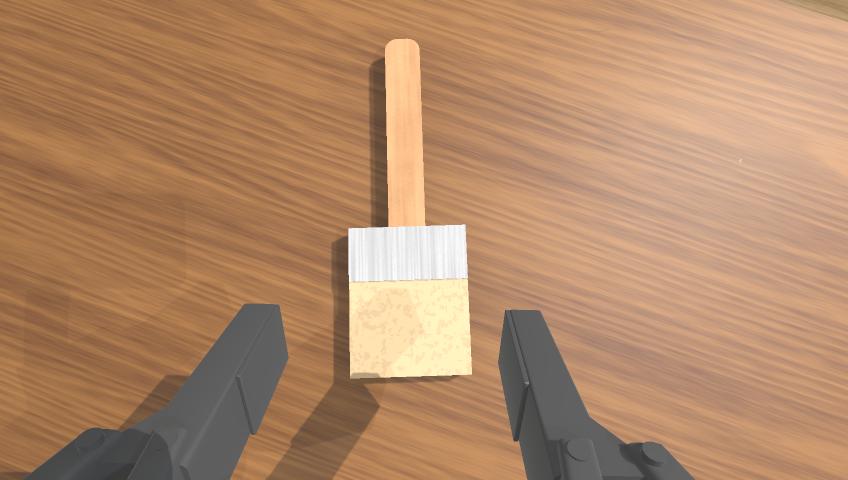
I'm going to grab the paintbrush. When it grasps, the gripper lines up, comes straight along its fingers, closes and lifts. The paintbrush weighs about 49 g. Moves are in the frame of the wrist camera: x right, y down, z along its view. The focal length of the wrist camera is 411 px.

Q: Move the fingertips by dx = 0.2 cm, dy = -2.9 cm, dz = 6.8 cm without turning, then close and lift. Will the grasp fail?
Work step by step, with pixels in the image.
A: Open fingertips: [335, 242] and [478, 245]
Their height above the table: 1.1 cm
Way in: clear.
The fingers overlap it by 1.0 cm from their tips.
Width at the pads: 5.7 cm
Once gripped, the pads press on it head-on.
Weight: about 49 g
Center of mass: [407, 239]
The pads can hold that.
Answer: No

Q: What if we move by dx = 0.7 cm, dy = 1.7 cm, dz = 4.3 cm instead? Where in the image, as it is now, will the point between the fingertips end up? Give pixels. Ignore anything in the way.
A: [416, 351]

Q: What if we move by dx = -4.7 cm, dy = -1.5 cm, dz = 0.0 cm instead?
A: [247, 289]

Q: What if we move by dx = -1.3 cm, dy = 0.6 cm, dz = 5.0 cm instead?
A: [372, 322]

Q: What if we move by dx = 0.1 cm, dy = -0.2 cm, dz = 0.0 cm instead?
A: [394, 327]

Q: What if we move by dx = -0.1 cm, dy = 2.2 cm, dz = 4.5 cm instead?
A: [398, 361]

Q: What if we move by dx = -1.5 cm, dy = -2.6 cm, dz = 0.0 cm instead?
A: [347, 253]

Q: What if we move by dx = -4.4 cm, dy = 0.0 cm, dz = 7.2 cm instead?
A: [315, 301]

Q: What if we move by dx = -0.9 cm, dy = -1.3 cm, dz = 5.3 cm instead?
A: [381, 279]
